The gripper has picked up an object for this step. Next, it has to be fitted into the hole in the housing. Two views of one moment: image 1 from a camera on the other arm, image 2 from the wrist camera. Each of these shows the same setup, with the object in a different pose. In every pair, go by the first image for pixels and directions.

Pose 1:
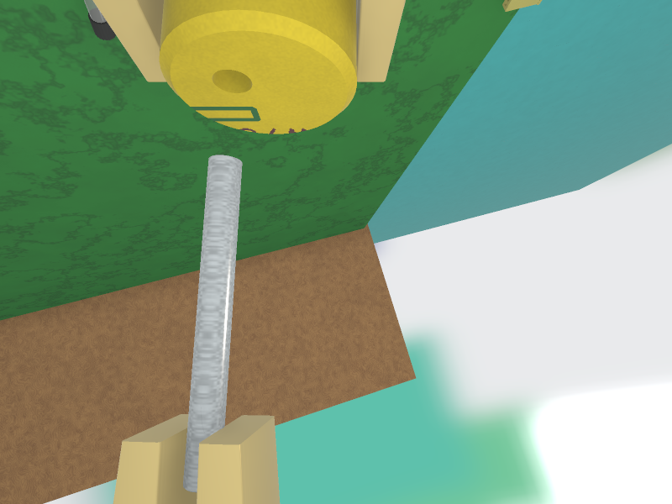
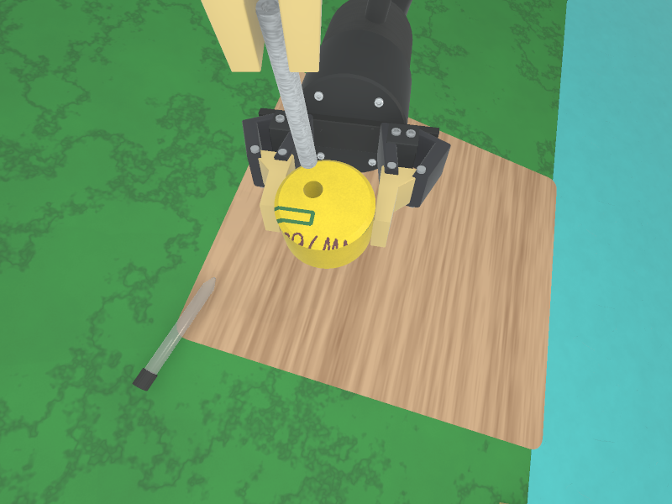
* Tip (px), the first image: [225, 161]
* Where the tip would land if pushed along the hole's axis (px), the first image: [229, 78]

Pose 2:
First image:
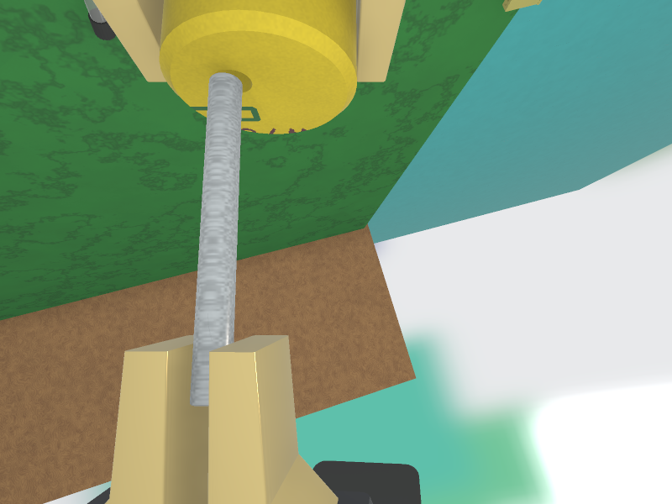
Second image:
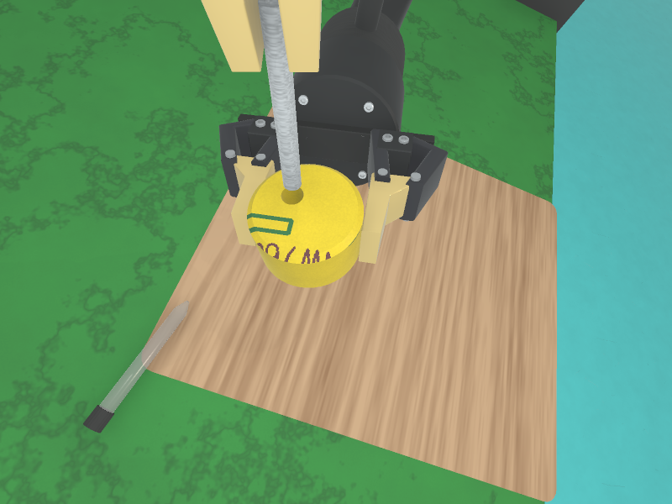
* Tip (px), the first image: [225, 84]
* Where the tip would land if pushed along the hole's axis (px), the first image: [226, 72]

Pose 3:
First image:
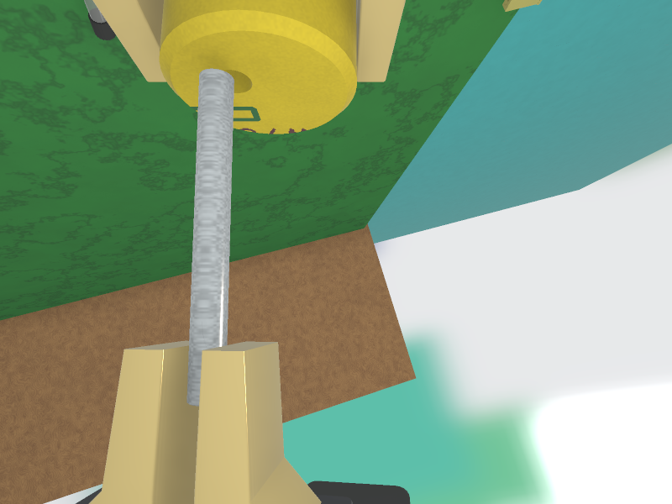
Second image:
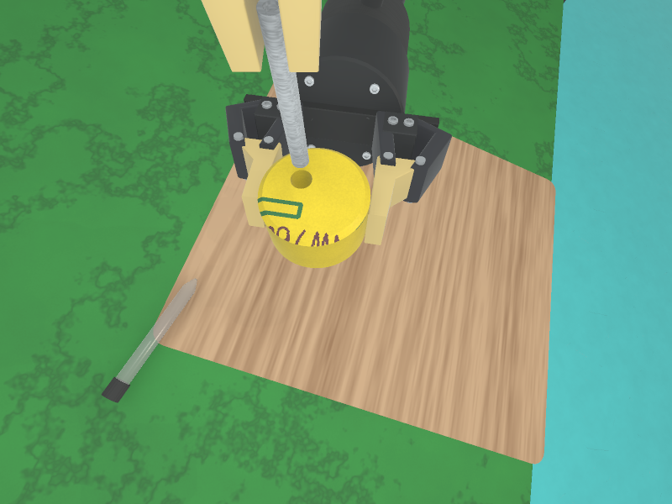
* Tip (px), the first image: [216, 78]
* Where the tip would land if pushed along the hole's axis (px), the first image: [217, 63]

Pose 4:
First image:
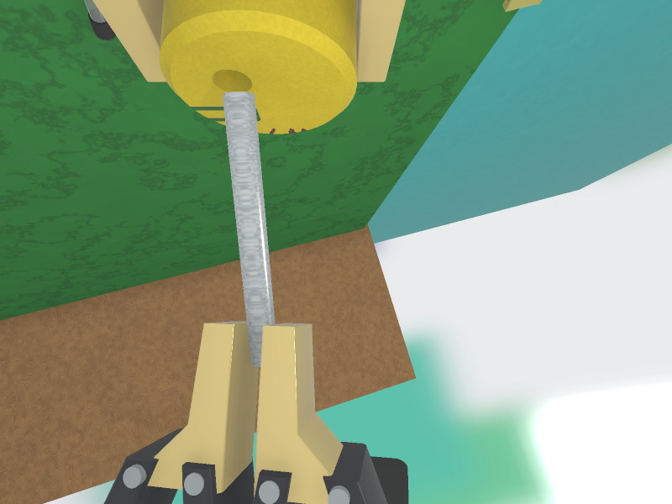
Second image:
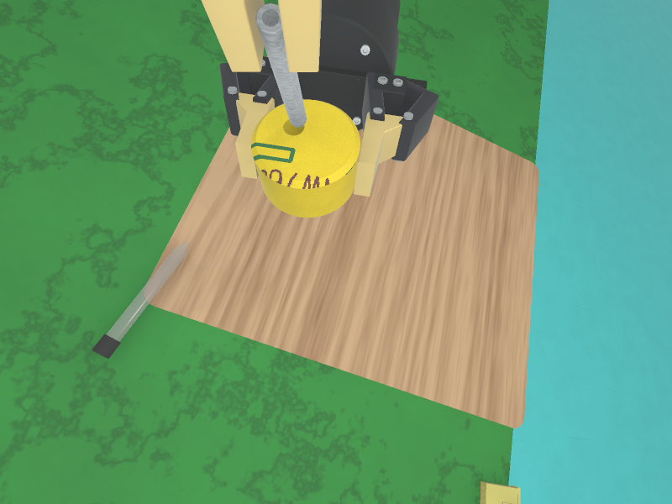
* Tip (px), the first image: [238, 94]
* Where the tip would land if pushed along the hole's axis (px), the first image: [239, 78]

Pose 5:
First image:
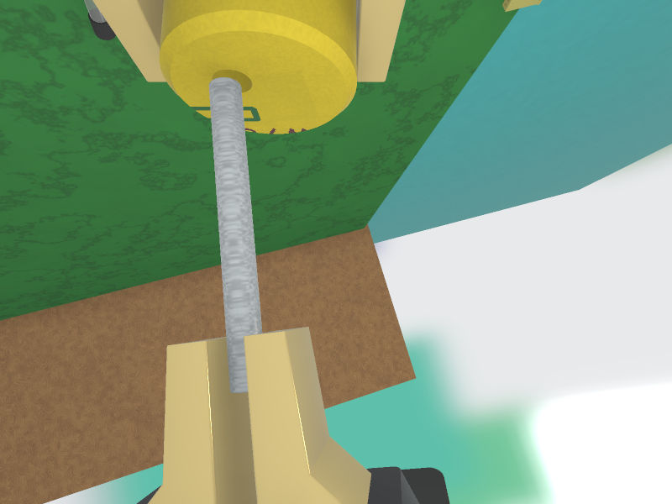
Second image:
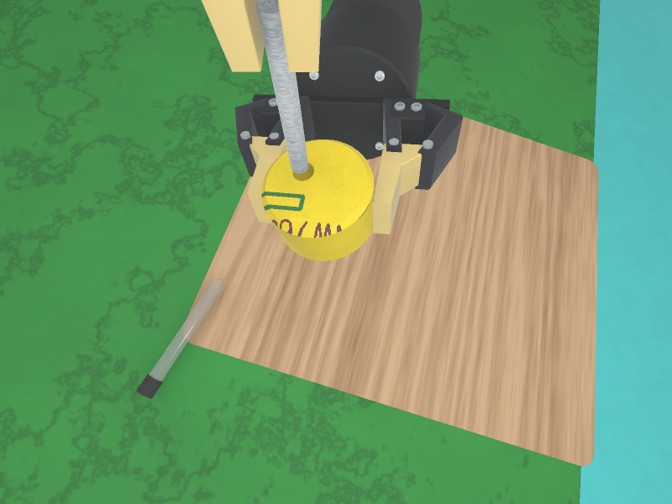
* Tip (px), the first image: [225, 87]
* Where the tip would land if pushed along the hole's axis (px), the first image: [225, 79]

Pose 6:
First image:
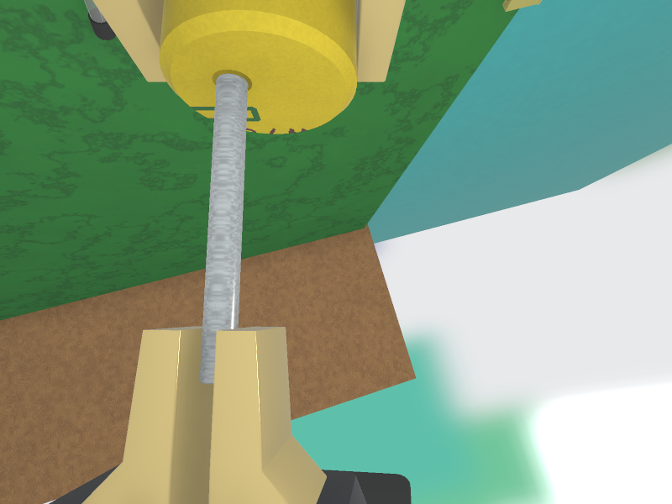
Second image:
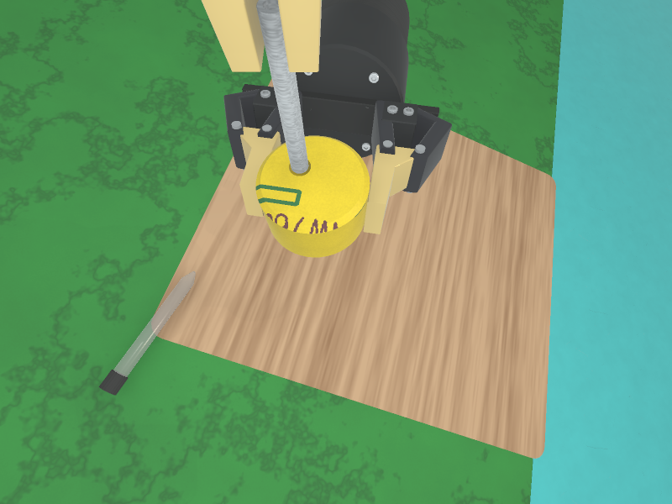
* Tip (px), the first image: [232, 83]
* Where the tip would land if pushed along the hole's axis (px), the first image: [232, 81]
